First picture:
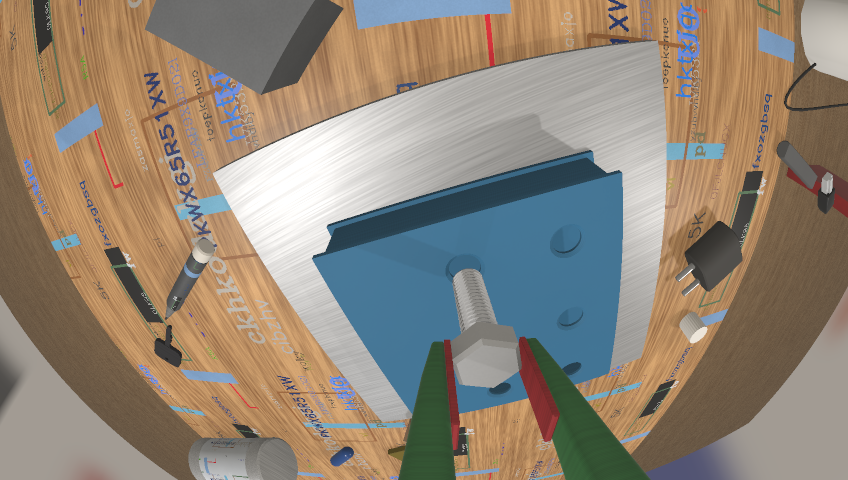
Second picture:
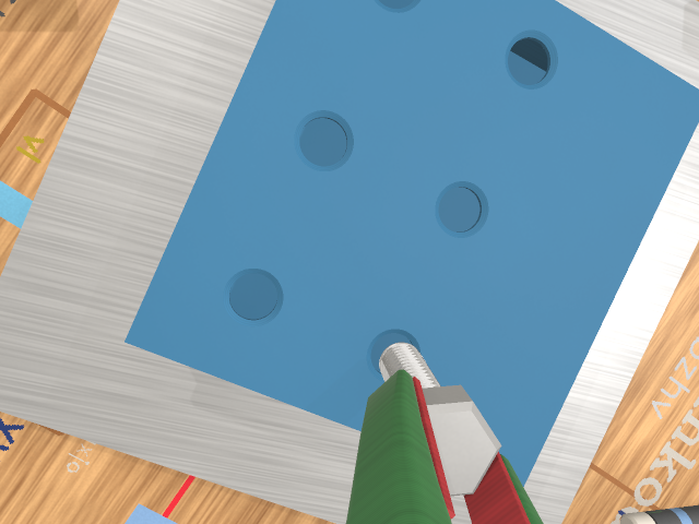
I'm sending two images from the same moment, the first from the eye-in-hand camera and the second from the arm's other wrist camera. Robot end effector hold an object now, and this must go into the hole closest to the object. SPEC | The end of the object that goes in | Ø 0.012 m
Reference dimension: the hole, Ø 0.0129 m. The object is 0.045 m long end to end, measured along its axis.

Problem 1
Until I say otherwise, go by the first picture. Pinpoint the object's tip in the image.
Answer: (467, 280)
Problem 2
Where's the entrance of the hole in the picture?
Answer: (465, 270)
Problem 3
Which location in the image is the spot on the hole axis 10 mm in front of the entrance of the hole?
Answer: (468, 286)
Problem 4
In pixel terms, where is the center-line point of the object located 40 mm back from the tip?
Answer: (485, 355)
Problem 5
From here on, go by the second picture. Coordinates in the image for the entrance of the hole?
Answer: (393, 356)
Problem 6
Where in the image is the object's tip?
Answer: (400, 362)
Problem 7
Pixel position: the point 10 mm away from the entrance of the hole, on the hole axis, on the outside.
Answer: (403, 367)
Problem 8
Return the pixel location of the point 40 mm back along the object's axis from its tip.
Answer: (439, 440)
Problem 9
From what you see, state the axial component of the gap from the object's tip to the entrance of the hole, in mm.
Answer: 6 mm
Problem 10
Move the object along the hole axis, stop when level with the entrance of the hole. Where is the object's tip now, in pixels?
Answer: (394, 355)
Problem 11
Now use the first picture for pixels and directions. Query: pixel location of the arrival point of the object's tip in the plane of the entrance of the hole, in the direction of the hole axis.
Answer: (465, 271)
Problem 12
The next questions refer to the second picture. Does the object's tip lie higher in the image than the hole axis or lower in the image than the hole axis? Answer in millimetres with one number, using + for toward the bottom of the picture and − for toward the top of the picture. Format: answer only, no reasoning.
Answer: 0
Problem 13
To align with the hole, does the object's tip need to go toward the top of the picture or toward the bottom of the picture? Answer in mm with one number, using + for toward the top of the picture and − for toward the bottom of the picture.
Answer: 0
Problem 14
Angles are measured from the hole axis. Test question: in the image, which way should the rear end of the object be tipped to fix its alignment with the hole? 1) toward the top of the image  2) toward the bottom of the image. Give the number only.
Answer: 1
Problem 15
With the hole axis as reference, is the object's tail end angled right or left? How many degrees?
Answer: Left, 4 deg
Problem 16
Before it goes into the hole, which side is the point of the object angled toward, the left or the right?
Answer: It's angled toward the right.
